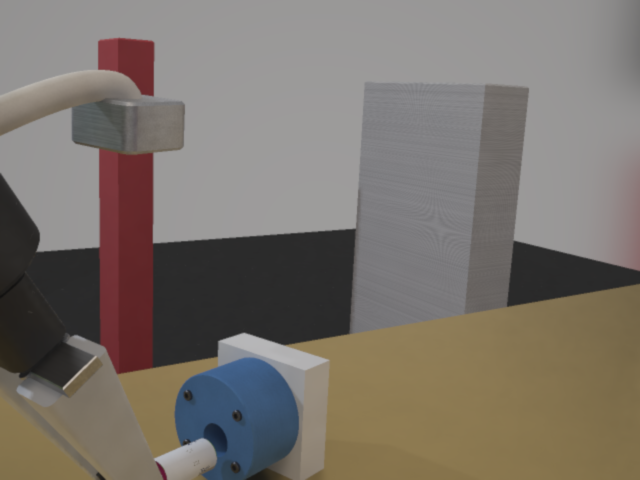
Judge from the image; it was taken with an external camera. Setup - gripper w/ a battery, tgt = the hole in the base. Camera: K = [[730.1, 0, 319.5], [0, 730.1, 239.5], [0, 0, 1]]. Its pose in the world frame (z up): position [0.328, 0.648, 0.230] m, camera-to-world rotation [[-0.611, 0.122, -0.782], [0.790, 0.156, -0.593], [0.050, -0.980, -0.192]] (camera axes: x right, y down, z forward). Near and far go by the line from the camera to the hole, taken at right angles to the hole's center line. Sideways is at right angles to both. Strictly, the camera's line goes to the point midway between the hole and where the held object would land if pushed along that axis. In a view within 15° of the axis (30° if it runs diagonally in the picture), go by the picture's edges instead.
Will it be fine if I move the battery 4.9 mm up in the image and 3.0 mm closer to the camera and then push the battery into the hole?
Not yet. Swing the battery's rear end 2.6° farther from the camera, pivoting on its leading end. Then make that move, and guide it straight in.

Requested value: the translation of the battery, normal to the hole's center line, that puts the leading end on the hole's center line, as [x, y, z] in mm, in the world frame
[0.0, -0.4, 5.7]

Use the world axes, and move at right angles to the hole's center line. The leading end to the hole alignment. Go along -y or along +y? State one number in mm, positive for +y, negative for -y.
-0.4

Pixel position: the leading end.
(205, 454)

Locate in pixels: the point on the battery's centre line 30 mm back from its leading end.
(165, 472)

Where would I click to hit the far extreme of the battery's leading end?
(195, 458)

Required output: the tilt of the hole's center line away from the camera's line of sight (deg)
50.8°

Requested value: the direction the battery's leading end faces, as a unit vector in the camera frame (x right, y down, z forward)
[0.58, -0.09, 0.81]

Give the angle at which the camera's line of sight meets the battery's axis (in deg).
49.3°

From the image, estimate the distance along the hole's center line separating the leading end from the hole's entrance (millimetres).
7.9 mm

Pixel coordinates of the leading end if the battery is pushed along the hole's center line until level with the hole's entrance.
(215, 449)

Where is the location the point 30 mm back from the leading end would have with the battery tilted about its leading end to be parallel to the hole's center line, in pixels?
(164, 473)
